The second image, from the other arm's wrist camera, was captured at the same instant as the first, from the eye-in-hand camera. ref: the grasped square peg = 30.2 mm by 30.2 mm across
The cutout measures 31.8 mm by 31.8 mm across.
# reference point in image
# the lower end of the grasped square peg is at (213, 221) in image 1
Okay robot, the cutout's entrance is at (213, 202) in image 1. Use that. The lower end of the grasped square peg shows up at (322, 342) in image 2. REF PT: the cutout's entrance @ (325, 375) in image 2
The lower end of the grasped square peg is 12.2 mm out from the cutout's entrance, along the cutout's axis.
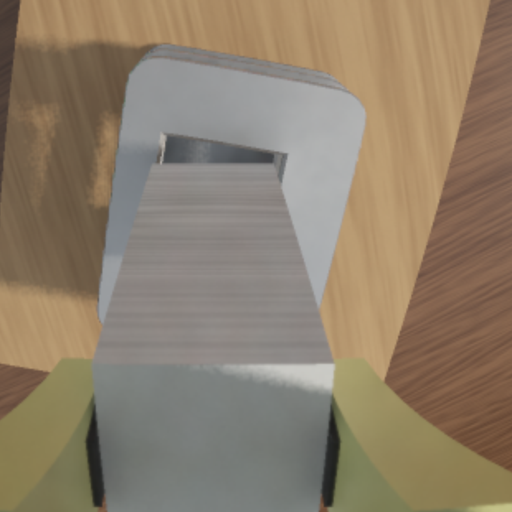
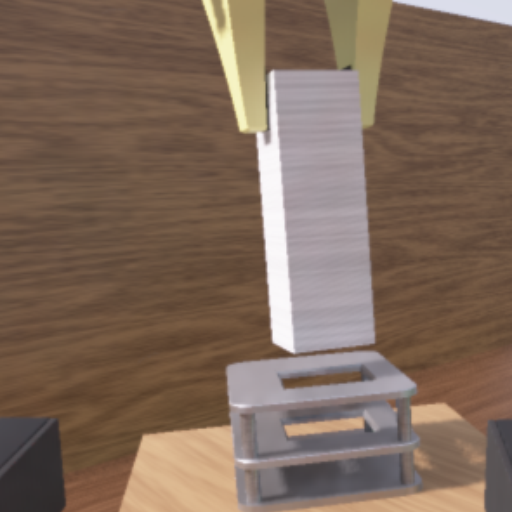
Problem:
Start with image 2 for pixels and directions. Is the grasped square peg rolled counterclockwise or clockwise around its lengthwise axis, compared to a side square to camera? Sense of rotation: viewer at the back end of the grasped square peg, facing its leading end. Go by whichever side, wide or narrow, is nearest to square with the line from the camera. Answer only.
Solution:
counterclockwise
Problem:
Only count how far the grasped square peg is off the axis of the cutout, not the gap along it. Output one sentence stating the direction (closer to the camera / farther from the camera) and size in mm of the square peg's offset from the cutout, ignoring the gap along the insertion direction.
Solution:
The square peg is 1 mm farther from the camera.
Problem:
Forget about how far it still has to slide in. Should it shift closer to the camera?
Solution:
Yes
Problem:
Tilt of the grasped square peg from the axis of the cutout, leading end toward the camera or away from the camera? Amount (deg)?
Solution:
0.0°
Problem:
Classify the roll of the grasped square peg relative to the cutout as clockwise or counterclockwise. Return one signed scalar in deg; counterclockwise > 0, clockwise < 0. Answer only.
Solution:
9.9
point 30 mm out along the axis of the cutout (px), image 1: (214, 242)
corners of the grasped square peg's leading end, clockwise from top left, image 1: (151, 164), (274, 164), (270, 275), (155, 275)
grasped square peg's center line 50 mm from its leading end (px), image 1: (213, 309)
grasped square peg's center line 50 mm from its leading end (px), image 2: (313, 206)
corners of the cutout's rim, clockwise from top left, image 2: (278, 371), (360, 364), (375, 379), (285, 388)
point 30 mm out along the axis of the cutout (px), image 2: (319, 295)
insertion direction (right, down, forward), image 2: [0.06, 0.99, 0.12]
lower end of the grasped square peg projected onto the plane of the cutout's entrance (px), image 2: (324, 375)
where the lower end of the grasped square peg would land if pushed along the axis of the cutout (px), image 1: (213, 206)
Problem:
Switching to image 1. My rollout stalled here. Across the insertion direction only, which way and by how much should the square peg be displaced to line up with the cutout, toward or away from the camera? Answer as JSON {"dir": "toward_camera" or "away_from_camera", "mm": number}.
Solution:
{"dir": "toward_camera", "mm": 1}
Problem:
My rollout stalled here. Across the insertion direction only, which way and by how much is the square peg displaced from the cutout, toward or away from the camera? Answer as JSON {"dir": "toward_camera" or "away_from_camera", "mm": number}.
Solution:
{"dir": "away_from_camera", "mm": 1}
